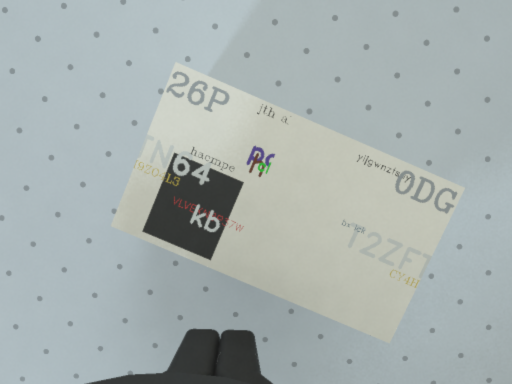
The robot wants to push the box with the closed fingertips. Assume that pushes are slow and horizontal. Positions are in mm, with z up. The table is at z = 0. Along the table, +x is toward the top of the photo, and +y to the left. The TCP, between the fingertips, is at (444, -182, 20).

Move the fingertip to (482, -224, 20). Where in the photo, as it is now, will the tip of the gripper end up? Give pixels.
(376, 212)

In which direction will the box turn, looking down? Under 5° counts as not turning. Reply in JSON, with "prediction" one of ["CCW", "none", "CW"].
{"prediction": "CCW"}
